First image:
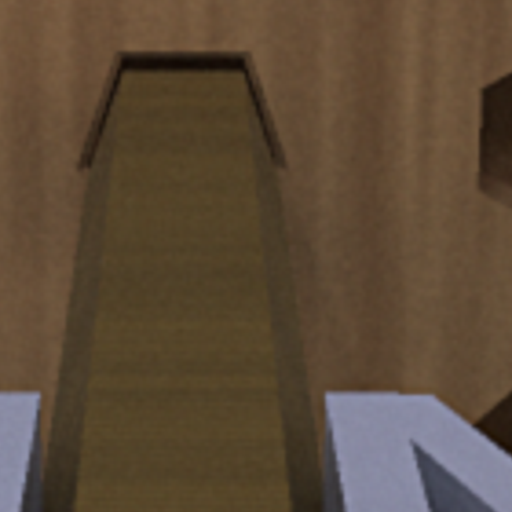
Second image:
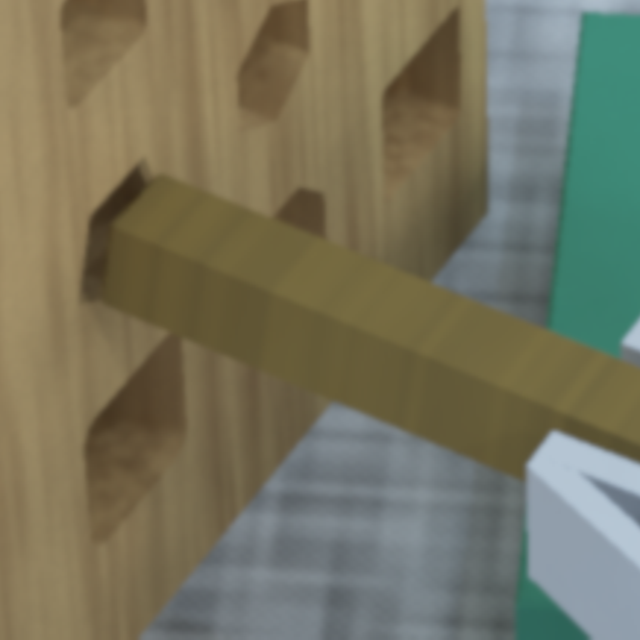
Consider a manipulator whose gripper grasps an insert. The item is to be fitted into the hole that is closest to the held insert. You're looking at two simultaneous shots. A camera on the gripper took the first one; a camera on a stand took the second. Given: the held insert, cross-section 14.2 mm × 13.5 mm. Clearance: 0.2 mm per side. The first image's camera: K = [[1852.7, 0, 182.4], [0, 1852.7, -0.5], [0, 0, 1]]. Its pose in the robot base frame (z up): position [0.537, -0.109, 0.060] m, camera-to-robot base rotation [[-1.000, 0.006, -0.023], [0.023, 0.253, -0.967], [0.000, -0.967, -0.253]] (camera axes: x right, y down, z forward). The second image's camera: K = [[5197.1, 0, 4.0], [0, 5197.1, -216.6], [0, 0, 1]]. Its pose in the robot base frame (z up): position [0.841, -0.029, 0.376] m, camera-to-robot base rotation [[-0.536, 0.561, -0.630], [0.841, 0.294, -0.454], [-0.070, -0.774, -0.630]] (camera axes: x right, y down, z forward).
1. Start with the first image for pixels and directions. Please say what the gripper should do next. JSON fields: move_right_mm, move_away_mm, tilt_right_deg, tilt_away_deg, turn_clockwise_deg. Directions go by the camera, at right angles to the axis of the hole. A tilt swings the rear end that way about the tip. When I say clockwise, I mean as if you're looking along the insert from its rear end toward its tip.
{"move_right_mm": 0.0, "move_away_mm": 0.0, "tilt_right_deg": 0, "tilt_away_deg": 0, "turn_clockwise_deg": 0}
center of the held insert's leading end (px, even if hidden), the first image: x=182, y=145
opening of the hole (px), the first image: x=182, y=139
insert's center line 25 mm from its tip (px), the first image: x=182, y=280
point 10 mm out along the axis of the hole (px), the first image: x=182, y=186
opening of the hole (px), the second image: x=120, y=235
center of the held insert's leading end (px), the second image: x=132, y=240
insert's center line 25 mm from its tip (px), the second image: x=348, y=329
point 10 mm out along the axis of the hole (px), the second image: x=206, y=270
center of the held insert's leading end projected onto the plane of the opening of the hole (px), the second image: x=120, y=235
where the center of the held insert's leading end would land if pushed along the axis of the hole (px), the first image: x=182, y=139

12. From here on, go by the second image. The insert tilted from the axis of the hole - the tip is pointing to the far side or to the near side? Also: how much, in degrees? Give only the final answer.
0°

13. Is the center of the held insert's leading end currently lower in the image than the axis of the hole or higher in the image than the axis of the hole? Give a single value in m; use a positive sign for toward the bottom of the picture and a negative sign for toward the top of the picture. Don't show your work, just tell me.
0.0000
